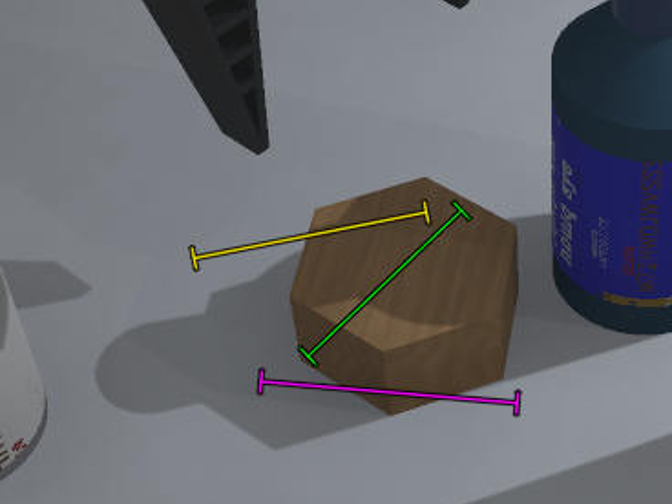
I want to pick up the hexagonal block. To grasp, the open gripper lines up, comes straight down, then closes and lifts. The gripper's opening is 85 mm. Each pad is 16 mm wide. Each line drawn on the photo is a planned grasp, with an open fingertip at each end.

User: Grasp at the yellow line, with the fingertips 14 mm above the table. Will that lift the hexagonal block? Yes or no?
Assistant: No
